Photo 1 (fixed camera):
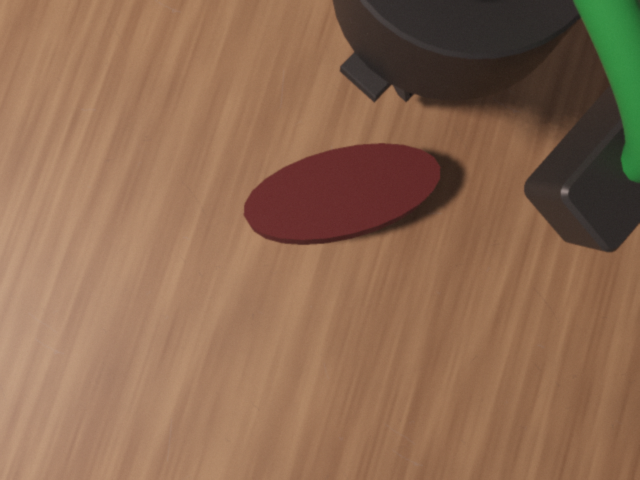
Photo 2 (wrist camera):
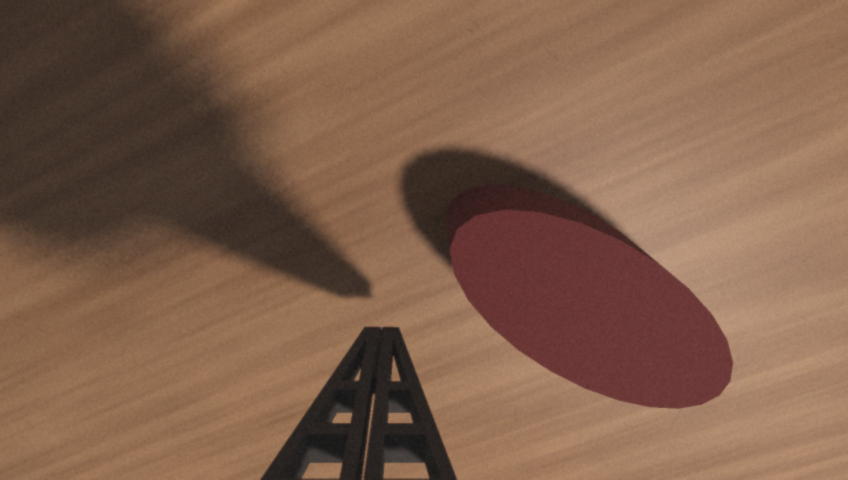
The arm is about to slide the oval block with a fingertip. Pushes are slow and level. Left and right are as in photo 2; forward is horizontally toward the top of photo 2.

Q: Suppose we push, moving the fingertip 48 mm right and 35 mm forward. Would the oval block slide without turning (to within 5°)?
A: No.
